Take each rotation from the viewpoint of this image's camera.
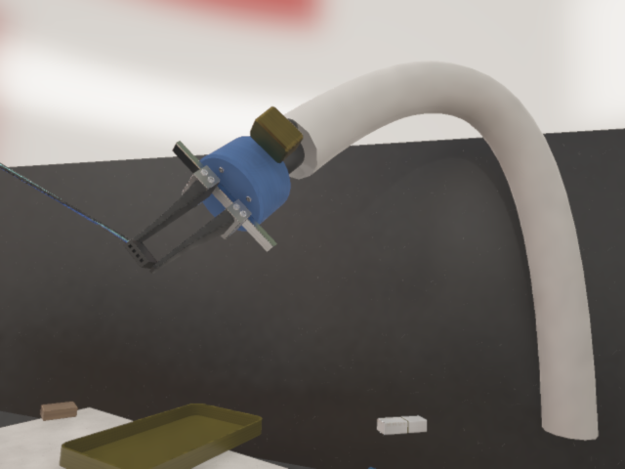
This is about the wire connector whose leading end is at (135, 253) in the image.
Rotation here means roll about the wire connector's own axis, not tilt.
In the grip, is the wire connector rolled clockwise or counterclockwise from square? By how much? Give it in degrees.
Clockwise, 4.7 deg

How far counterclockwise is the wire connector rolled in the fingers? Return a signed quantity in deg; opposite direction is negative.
-4.7
